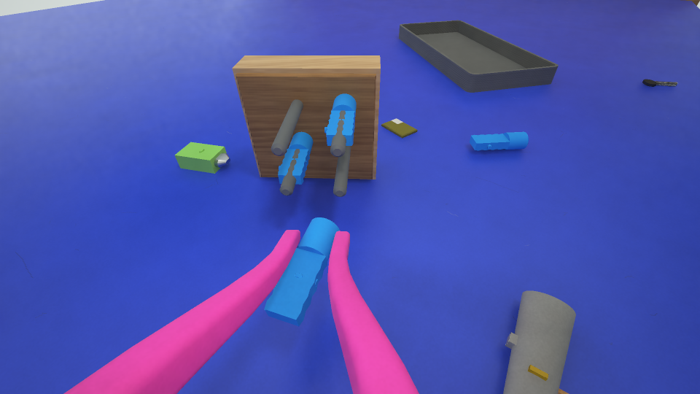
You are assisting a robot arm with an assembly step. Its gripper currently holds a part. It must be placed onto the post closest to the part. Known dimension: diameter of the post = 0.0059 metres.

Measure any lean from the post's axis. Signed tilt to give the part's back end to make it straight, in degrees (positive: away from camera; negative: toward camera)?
-9.6°
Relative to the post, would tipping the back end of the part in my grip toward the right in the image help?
Yes
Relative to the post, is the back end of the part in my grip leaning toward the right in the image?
No
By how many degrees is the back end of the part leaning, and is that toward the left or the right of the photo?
14.4°, toward the left.
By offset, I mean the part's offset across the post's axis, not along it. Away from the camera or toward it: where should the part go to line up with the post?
Away from it
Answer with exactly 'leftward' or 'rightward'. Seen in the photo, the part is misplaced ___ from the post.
leftward
